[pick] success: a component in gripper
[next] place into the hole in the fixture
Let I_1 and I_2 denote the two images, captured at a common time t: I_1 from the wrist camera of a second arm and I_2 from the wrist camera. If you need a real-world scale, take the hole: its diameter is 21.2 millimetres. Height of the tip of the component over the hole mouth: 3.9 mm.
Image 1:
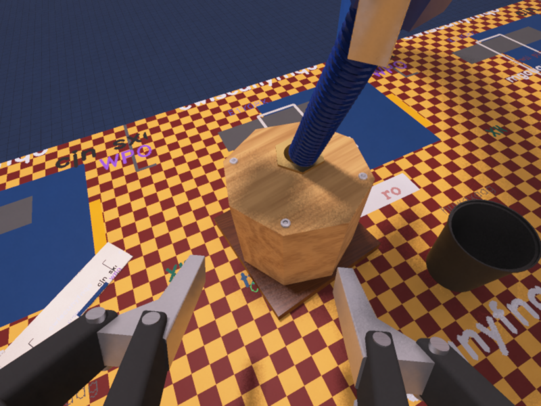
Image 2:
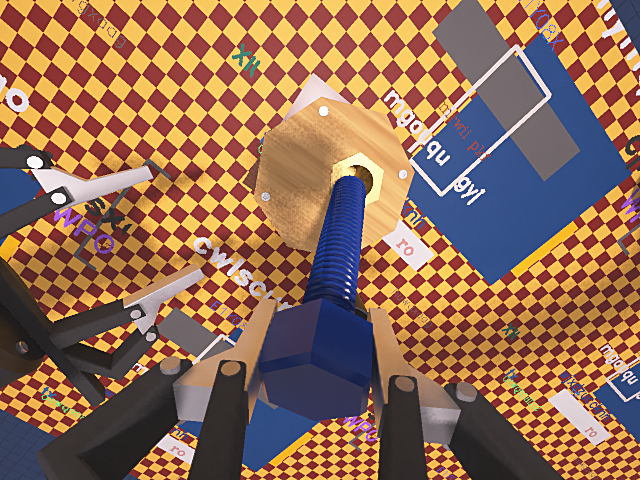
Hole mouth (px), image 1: [299, 152]
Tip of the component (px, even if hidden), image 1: [302, 154]
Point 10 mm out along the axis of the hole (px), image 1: [299, 141]
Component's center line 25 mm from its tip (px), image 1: [314, 132]
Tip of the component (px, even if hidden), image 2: [349, 189]
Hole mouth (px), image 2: [356, 182]
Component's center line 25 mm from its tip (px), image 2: [345, 211]
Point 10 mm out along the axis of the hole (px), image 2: [358, 185]
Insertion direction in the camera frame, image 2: [-0.04, -0.34, 0.94]
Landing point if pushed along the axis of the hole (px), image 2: [348, 188]
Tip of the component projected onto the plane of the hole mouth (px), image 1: [302, 158]
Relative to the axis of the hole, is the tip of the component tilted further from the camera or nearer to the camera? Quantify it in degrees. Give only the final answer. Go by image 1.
15° further
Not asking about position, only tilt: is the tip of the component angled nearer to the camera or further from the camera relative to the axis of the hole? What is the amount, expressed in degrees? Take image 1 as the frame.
15° further
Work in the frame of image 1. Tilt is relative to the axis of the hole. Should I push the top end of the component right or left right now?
Left
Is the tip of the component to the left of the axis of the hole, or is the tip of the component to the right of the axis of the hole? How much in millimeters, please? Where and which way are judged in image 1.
2 mm right
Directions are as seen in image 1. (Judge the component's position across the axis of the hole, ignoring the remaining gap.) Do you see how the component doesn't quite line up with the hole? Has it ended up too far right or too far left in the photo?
It's ended up too far right.
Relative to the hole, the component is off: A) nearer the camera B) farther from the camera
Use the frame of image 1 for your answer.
A
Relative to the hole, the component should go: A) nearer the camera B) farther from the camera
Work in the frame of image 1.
B
